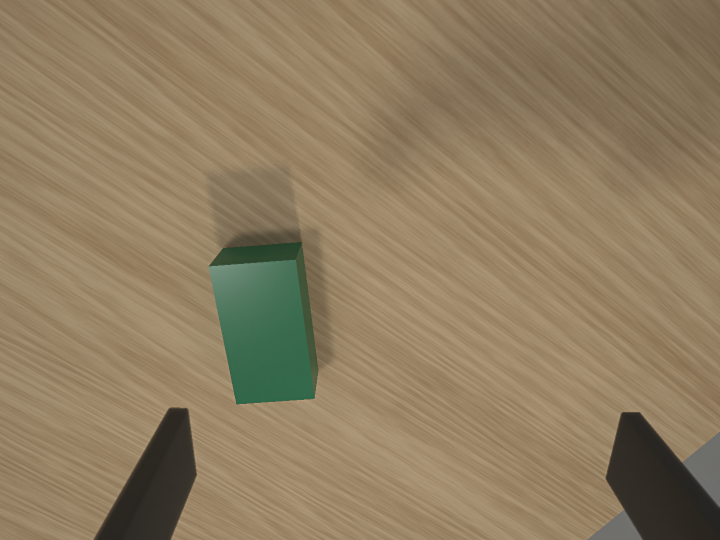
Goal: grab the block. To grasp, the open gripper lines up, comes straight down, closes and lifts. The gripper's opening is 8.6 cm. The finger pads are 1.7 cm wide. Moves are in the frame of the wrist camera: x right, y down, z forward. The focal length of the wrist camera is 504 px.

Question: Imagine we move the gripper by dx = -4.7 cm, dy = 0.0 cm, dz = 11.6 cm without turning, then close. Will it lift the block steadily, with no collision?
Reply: Yes.

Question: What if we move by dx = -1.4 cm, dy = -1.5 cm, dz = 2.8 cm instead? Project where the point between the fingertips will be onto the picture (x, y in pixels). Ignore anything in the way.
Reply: [340, 348]

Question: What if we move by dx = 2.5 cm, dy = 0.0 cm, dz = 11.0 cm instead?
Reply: [438, 353]

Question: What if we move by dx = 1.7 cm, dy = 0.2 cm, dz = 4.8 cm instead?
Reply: [445, 394]

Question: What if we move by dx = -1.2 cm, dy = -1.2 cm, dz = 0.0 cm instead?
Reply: [343, 382]
